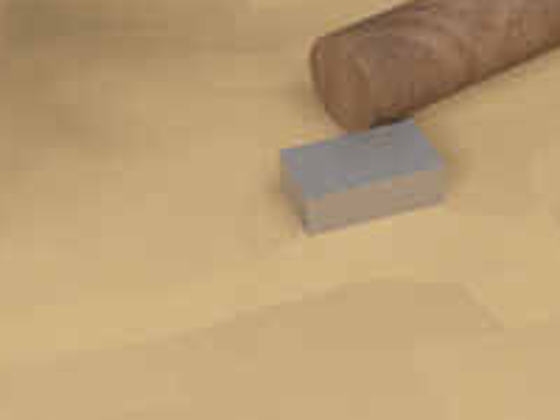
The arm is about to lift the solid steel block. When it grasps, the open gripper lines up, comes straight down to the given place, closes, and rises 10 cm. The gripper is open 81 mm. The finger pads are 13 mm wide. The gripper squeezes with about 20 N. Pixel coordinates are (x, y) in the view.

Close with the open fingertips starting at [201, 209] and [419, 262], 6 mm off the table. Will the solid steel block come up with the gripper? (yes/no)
no
